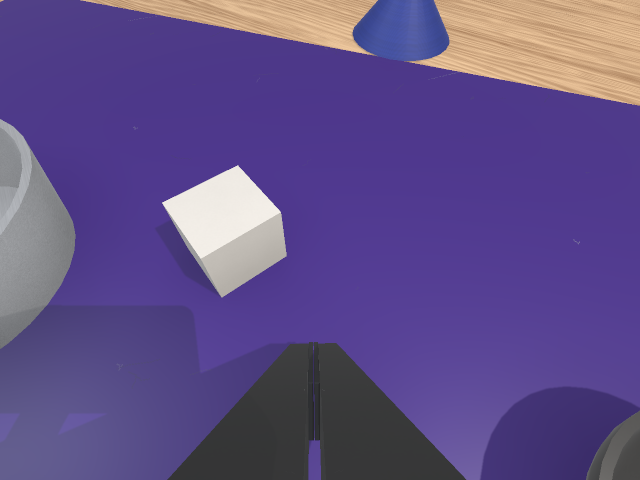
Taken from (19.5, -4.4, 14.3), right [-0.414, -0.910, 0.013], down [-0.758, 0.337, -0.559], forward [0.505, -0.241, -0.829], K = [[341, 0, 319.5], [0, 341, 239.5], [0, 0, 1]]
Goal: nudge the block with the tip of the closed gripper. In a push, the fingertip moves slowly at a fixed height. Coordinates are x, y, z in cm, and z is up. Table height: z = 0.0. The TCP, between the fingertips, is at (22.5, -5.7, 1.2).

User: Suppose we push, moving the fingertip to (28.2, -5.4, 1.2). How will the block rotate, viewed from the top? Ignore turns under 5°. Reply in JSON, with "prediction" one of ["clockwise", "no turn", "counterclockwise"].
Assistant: {"prediction": "counterclockwise"}

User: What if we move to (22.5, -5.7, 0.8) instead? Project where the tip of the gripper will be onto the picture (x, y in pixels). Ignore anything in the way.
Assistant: (313, 367)
